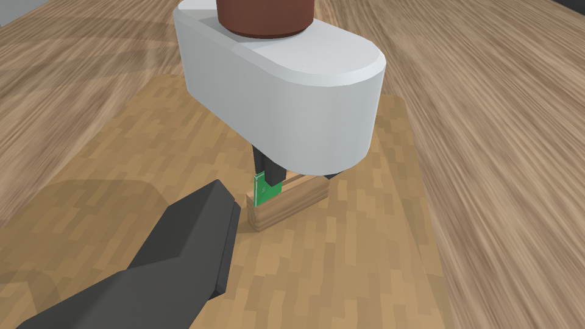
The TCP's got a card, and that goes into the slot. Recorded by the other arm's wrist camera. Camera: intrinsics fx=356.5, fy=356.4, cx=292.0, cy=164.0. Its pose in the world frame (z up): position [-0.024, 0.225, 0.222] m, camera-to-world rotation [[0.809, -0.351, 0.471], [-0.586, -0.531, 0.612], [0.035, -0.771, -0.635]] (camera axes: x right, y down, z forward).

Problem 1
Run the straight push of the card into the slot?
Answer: Not yet. Tilt the card's top 3 degrees left and 6 degrees to the far side, pivoting on its lower end. Turn it 4 degrees clockwise, as seen from its top. Move the card 19 mm right and 25 mm to the far side. Then slide it straight in.

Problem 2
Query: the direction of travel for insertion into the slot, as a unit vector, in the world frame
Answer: [0.00, 0.00, -1.00]

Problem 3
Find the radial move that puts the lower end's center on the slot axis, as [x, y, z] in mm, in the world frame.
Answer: [29.4, 9.4, 0.0]

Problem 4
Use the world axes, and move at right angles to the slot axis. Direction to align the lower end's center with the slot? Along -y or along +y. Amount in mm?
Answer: +y, 9 mm

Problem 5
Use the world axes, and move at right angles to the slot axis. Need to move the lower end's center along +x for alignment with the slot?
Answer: Yes

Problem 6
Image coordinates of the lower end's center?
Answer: [267, 198]

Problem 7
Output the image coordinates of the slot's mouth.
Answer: [292, 178]

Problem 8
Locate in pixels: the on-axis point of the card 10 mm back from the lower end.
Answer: [268, 190]

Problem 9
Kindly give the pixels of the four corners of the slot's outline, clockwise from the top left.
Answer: [277, 183], [303, 171], [306, 174], [280, 186]

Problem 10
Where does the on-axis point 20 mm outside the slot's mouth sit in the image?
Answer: [293, 159]

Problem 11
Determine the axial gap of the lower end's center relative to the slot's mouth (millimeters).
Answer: 2 mm

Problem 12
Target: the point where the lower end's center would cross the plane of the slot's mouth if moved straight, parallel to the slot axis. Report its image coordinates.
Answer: [267, 200]

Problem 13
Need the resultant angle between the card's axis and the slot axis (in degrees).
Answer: 7 degrees
